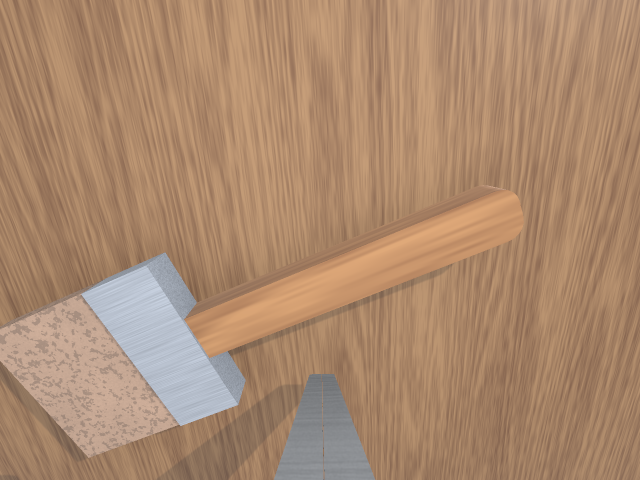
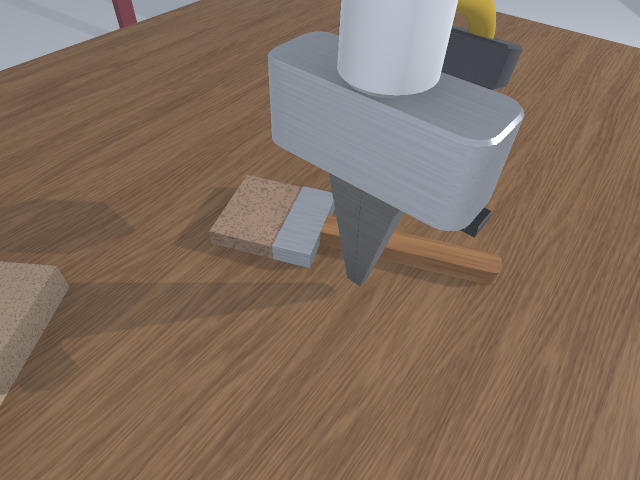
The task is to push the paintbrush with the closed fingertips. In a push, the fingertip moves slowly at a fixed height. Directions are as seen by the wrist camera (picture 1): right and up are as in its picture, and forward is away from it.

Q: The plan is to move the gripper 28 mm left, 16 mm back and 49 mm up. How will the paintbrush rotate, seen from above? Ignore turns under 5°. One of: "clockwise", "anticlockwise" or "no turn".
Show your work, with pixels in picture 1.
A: The push goes from (321, 380) to (241, 259).
In picture 1, it goes mostly up.
The center of mass is at (198, 331). Projected to the push's height, it's at (196, 335).
The push's line passes right of the center of mass.
Pushing up, right of the center of mass, turns it counterclockwise.
Answer: anticlockwise

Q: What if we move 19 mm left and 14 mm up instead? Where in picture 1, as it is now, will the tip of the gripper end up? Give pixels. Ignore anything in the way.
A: (273, 346)

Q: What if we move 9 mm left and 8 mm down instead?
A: (299, 401)

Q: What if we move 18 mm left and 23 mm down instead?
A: (277, 437)

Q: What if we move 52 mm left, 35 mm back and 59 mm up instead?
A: (136, 230)
